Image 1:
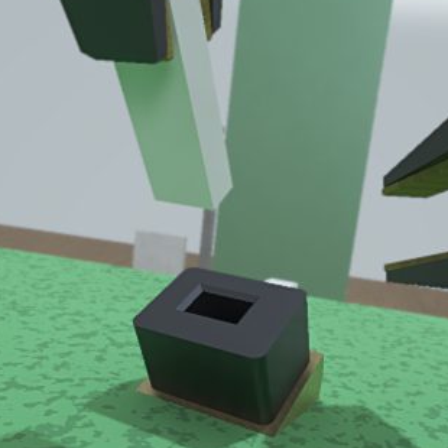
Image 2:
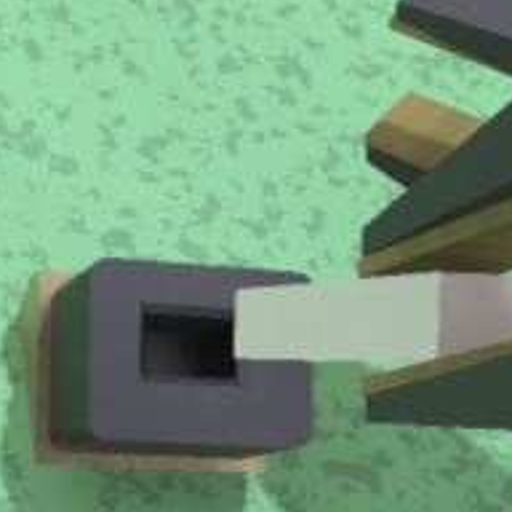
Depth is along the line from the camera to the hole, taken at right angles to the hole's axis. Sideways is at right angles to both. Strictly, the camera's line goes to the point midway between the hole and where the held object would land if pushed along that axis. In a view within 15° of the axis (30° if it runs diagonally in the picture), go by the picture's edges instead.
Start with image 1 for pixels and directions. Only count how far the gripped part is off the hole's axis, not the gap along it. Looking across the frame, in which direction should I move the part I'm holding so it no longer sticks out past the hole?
To the right.

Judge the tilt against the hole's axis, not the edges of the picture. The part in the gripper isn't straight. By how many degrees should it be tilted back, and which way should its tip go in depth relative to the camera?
9°, tip toward the camera

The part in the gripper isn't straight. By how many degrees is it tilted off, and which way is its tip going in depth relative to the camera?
9°, tip away from the camera

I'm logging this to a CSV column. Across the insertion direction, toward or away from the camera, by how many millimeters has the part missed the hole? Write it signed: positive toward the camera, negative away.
2.2

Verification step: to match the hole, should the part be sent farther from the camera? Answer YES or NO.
YES

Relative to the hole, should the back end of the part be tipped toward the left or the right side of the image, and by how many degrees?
Toward the right side, 3 degrees
